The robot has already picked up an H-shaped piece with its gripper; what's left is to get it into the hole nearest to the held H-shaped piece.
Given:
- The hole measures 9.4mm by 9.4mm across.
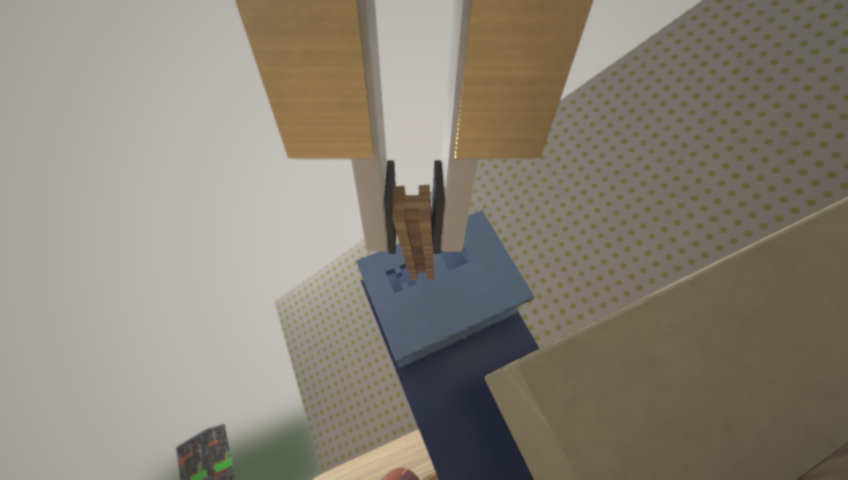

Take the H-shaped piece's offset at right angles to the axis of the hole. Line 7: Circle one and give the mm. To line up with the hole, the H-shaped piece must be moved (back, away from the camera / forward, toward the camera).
Back, away from the camera, 0.9 mm
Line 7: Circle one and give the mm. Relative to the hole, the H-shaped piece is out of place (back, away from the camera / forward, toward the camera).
Forward, toward the camera, 0.9 mm
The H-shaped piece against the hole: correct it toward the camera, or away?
away
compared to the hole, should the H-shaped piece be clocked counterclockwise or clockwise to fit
counterclockwise
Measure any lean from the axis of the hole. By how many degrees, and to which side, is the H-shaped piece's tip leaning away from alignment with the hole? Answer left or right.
4 degrees, right
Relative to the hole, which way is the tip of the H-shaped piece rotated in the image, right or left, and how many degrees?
Right, 4 degrees
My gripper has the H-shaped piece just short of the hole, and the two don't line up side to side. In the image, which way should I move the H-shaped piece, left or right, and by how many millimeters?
Left, 7.8 mm
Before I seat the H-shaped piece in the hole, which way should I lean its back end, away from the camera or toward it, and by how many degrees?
Away from the camera, by 2 degrees.
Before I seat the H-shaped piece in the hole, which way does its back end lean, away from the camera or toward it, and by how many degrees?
Toward the camera, by 2 degrees.
